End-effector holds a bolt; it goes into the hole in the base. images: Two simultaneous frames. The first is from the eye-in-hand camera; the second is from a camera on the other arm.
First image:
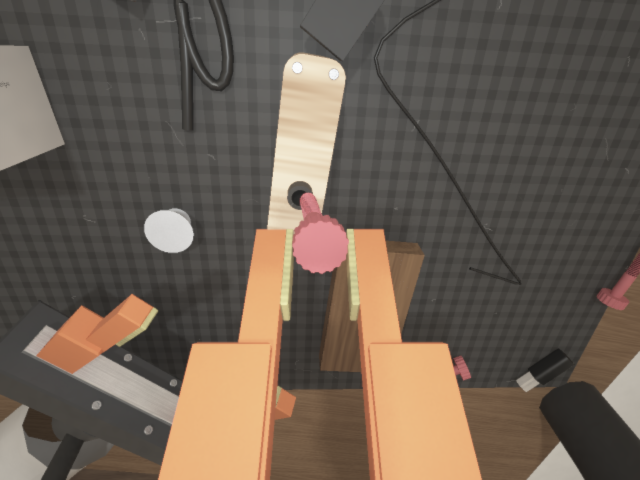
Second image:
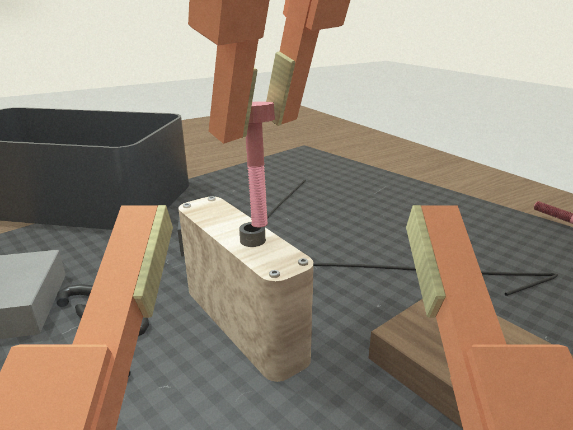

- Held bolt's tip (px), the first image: (308, 200)
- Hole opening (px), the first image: (300, 198)
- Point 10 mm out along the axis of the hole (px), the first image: (300, 206)
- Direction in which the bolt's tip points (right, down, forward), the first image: [-0.11, -0.38, 0.92]
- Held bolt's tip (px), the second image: (259, 224)
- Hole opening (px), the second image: (252, 227)
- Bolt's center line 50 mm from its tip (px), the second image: (253, 119)
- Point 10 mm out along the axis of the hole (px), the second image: (251, 208)
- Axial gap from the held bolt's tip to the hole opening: 0.6 mm
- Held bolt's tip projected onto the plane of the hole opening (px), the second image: (259, 225)
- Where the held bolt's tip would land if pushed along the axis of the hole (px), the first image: (308, 200)

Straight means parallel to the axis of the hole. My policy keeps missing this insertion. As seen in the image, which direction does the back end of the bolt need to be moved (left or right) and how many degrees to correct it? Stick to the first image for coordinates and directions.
Left, 3 degrees

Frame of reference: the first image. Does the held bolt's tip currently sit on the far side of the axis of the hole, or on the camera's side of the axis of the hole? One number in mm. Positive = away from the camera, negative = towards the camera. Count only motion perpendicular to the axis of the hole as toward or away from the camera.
1.1

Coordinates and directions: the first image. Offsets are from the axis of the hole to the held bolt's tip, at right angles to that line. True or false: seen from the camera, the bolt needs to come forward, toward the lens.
True

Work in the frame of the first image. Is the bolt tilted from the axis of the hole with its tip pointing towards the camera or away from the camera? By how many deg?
Away, 6 deg

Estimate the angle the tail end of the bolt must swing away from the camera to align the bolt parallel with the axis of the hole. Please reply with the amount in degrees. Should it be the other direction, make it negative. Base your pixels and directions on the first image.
6
